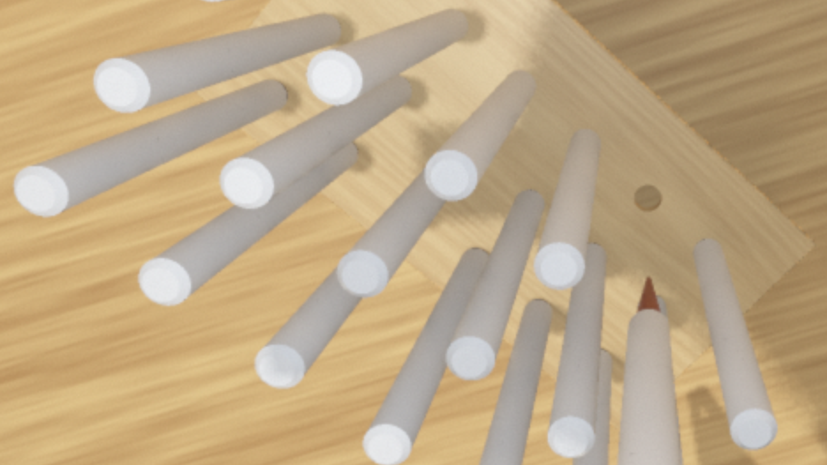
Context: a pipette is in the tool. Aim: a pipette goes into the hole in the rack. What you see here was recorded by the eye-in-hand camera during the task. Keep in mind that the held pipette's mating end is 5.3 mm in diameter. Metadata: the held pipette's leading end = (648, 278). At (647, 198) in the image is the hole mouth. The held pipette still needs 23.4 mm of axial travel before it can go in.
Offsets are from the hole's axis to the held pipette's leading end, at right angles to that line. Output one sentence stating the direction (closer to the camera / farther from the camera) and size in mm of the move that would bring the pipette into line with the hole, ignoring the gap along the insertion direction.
Move it 10 mm closer to the camera.

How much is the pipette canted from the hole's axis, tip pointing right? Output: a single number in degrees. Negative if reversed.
1

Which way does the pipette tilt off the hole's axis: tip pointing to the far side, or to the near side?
far side
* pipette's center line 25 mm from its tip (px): (648, 316)
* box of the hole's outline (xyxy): [634, 184, 661, 211]
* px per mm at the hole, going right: 4.4
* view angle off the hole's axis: 17°
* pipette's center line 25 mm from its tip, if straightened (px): (652, 333)
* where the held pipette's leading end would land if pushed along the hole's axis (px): (646, 239)
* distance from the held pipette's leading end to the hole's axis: 10 mm
